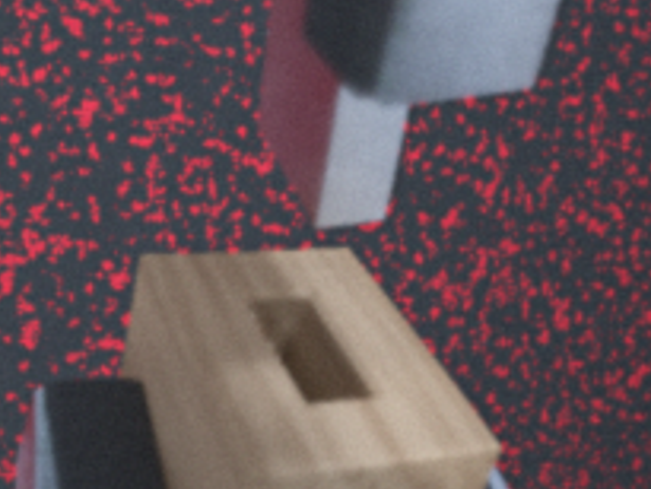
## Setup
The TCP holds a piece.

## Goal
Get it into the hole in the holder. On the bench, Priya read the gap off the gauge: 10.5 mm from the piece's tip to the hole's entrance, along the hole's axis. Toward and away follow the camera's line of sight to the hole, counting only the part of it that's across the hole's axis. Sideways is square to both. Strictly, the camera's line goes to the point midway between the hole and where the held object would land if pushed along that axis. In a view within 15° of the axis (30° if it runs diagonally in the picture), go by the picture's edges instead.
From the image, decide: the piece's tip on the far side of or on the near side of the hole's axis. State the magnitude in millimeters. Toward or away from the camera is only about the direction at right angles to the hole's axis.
7.5 mm to the far side
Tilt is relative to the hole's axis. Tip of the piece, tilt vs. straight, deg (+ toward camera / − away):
-10.4°
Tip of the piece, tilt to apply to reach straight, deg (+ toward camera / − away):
10.4°
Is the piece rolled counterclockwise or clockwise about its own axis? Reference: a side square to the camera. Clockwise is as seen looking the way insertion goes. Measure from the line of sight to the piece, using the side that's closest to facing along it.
Counterclockwise
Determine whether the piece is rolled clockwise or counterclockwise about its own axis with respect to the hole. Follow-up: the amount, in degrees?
0.5° clockwise
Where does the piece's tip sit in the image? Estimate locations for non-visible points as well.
(317, 170)
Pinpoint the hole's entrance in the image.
(308, 341)
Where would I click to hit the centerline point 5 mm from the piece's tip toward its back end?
(326, 114)
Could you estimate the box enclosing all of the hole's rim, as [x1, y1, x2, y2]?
[245, 291, 378, 400]
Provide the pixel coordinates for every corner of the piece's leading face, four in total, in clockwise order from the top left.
(256, 126), (317, 120), (383, 219), (316, 227)
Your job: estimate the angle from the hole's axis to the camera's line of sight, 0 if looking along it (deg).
58.2
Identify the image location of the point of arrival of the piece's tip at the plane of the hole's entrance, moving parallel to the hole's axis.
(291, 287)
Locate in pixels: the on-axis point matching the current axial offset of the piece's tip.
(339, 217)
